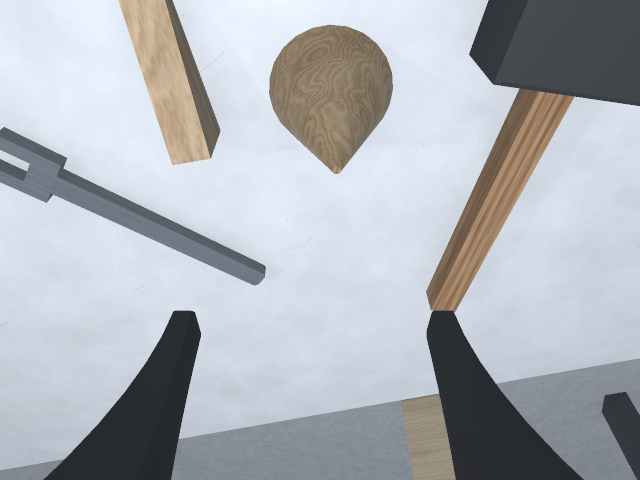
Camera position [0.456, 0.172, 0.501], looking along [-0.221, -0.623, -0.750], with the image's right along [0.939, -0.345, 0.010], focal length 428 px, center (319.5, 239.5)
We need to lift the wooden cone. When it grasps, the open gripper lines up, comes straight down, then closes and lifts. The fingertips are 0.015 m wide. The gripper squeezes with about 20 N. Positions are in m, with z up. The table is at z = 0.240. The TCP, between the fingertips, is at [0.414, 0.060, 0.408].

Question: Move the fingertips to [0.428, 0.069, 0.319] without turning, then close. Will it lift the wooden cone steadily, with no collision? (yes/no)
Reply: yes

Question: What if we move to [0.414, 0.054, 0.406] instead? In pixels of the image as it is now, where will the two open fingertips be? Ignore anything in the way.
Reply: [208, 328] and [431, 328]

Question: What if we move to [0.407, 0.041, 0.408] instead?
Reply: [209, 356] and [421, 355]

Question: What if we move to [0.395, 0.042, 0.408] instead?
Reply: [179, 361] and [388, 360]

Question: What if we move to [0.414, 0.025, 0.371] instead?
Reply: [254, 302] and [427, 301]
